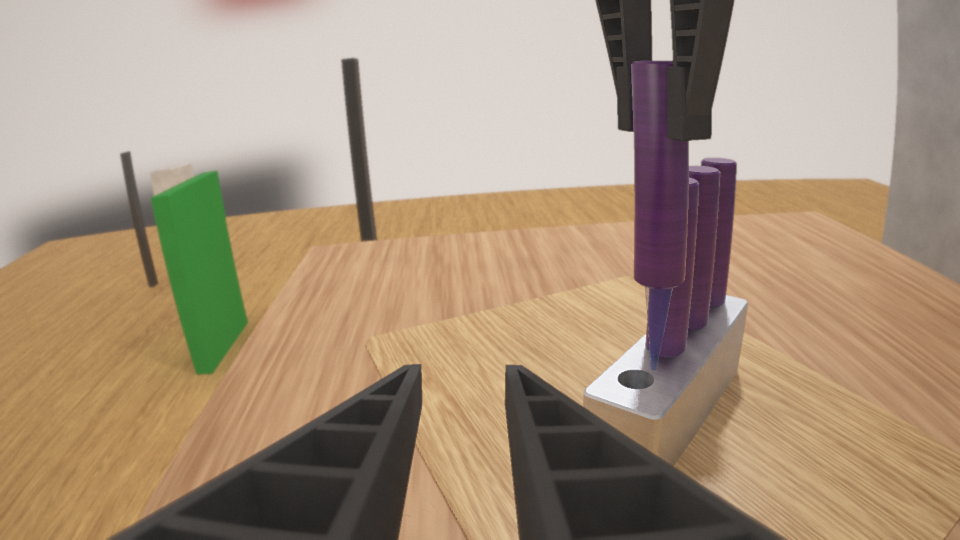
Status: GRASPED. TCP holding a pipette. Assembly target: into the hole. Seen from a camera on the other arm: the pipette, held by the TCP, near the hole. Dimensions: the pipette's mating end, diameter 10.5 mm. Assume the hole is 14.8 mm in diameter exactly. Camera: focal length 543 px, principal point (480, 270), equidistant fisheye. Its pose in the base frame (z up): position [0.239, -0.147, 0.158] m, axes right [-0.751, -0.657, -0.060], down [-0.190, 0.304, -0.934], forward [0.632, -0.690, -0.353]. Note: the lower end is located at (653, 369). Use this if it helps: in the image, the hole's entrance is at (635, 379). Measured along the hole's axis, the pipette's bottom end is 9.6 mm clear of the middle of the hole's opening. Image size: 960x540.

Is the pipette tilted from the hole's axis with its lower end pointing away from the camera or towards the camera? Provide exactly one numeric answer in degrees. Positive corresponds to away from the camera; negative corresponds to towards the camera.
0

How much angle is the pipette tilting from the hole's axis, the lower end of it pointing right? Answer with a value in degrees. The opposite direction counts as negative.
+1

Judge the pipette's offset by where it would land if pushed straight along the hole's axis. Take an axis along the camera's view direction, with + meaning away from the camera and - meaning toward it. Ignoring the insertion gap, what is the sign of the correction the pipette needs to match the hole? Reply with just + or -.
+

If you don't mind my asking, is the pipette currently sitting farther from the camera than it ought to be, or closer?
closer

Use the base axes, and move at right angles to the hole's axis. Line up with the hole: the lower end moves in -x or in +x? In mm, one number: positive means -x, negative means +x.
-8.9

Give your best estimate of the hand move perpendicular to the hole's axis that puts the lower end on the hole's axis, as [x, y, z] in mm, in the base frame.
[8.9, -4.1, 0.0]

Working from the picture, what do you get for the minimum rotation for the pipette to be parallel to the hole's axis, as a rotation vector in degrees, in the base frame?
[0, -1, 0]
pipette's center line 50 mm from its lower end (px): (660, 240)
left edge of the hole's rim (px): (617, 377)
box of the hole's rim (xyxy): [617, 369, 654, 389]
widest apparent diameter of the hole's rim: 37 px
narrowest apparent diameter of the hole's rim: 20 px
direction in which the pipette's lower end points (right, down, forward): [0.08, 0.93, 0.35]
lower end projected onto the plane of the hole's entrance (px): (651, 390)
